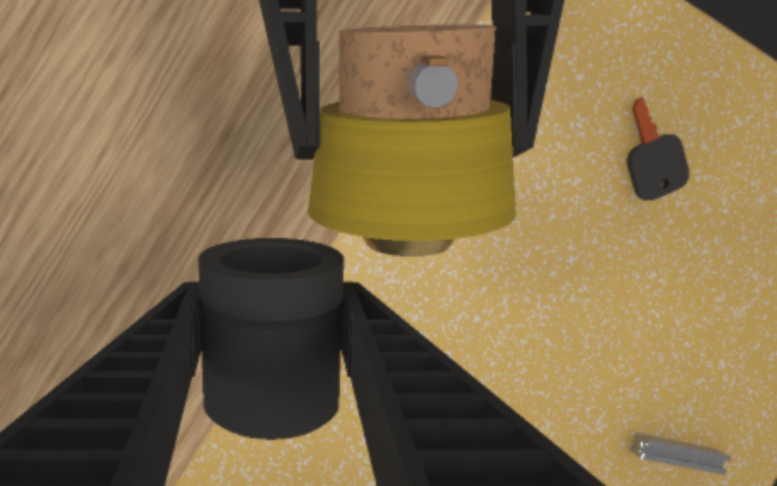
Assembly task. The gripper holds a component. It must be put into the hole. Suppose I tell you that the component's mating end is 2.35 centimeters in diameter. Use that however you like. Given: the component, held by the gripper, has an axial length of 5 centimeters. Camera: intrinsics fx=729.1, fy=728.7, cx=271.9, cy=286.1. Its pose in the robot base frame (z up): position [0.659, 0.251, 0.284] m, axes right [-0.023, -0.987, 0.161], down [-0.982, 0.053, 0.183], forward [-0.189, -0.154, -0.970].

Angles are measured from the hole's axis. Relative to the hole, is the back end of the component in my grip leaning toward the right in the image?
No

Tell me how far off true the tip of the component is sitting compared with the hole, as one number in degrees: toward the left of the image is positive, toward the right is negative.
-1.7°

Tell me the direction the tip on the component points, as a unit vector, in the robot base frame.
[-0.98, -0.04, -0.18]

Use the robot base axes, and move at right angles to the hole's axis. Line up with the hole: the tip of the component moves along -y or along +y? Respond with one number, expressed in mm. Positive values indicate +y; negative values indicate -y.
34.6

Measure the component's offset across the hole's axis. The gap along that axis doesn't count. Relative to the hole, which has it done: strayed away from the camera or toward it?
away

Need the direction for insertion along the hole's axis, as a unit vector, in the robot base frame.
[-0.99, 0.00, -0.14]

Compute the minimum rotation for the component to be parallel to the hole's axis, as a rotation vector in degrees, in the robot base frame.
[0, 2, -2]

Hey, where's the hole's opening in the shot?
(271, 256)

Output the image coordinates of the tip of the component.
(408, 242)

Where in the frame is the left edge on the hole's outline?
(220, 255)

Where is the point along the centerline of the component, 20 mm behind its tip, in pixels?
(411, 161)

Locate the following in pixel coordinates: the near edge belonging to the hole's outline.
(265, 272)

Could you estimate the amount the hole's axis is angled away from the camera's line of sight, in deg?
73.4

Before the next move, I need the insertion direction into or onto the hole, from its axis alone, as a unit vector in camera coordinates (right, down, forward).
[0.00, 0.95, 0.33]

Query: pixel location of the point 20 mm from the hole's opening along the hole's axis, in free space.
(271, 171)

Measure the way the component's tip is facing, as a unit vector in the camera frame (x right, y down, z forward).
[0.03, 0.93, 0.37]

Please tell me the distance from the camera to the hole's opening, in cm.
17.0 cm

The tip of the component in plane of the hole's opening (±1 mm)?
Yes

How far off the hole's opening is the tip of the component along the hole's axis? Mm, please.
0.7 mm

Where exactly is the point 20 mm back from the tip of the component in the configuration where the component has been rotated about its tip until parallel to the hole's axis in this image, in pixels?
(413, 161)

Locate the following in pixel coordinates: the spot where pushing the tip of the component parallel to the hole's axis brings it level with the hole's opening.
(408, 245)

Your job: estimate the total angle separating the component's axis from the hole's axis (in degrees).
3.1
